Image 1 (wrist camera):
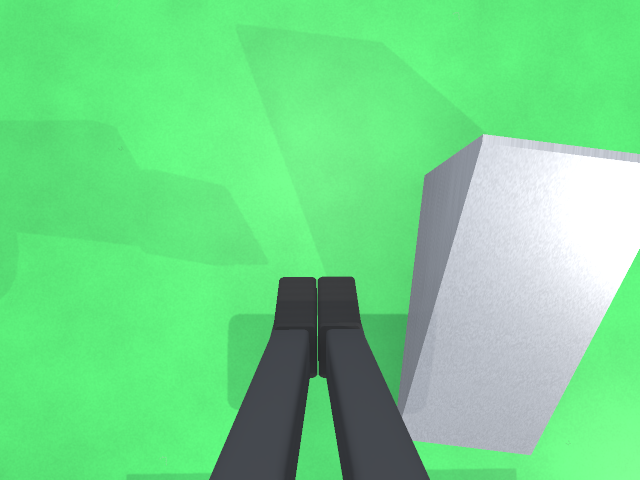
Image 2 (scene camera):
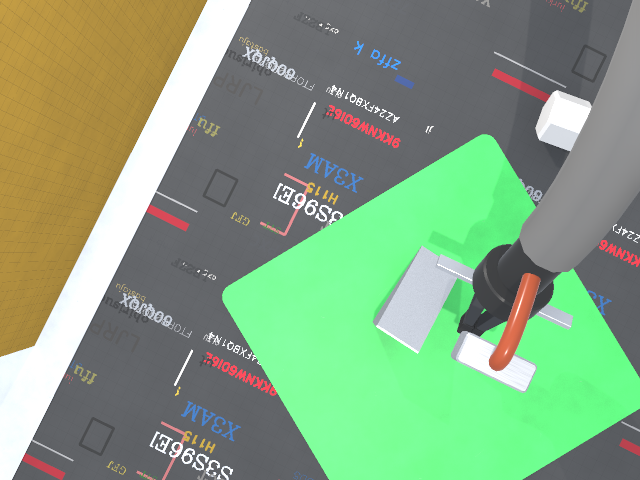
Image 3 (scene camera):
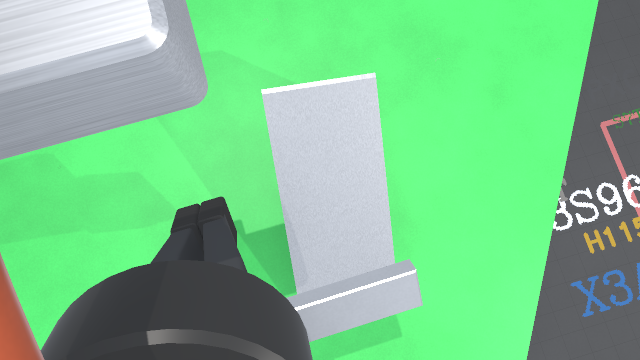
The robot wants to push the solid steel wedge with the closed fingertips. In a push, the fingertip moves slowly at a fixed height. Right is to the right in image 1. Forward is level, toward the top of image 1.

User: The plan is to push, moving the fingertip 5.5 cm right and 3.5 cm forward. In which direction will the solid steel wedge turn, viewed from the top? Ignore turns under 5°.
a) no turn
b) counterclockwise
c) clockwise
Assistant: c

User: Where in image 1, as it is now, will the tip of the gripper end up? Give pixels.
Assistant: [511, 176]

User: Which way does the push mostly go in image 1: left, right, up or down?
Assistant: right

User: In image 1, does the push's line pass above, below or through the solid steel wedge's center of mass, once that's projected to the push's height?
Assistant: Above it

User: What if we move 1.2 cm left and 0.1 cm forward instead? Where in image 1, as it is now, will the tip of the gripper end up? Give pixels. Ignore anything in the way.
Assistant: [274, 297]
